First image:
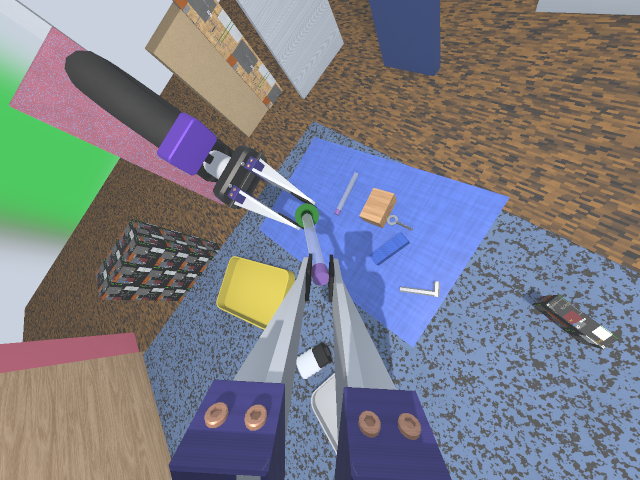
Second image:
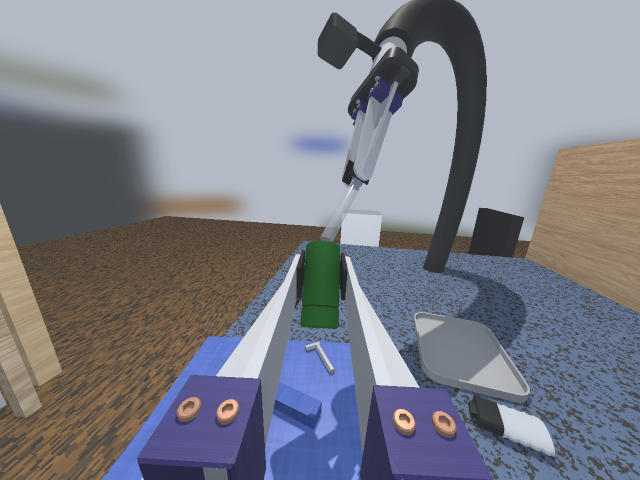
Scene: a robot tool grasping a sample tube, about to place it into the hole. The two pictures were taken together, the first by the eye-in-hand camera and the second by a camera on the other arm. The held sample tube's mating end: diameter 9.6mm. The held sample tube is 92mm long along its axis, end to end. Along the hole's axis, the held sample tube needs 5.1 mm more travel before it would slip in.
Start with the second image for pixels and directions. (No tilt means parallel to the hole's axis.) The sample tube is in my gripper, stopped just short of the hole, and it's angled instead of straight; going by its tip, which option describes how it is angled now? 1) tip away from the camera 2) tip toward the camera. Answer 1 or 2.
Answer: 2

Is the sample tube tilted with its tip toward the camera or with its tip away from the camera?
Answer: It's tilted 20° with its tip toward the camera.

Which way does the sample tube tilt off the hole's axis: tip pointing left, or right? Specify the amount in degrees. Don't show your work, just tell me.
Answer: 20° left

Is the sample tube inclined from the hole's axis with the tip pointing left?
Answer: yes

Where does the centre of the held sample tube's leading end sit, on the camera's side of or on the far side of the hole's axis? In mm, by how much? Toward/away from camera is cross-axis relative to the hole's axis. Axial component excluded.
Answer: 0.8 mm to the far side

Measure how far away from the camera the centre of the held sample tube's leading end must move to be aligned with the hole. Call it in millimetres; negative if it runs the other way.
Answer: -0.8

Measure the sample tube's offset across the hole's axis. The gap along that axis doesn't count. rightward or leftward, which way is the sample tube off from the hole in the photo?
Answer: rightward

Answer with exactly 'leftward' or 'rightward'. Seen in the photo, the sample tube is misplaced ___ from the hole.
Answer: rightward
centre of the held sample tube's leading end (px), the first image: [306, 217]
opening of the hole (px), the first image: [307, 215]
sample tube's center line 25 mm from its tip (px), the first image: [309, 229]
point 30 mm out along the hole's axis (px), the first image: [307, 215]
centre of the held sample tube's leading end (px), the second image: [325, 241]
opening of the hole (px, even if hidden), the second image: [323, 247]
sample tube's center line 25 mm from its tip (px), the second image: [336, 219]
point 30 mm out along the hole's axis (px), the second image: [324, 211]
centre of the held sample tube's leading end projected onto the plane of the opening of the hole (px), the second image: [325, 247]
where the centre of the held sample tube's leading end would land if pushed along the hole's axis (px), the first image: [306, 217]

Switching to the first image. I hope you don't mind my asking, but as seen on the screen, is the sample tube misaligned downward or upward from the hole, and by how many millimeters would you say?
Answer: Downward, 1.9 mm
